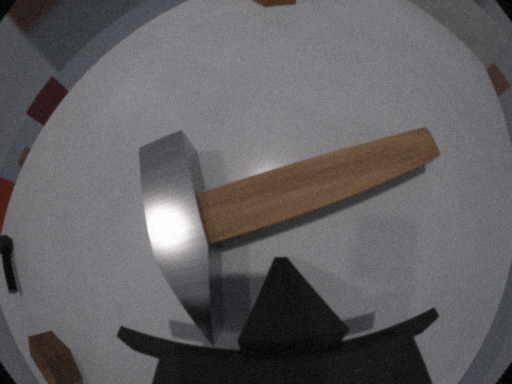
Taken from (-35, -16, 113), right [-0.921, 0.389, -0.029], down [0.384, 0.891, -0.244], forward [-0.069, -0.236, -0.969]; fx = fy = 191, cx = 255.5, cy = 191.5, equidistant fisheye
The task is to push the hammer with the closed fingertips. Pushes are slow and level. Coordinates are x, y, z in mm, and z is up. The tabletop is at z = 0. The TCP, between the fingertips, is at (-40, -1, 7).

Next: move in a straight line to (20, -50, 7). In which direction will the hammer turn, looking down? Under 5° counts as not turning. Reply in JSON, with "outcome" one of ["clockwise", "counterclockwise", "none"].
{"outcome": "clockwise"}
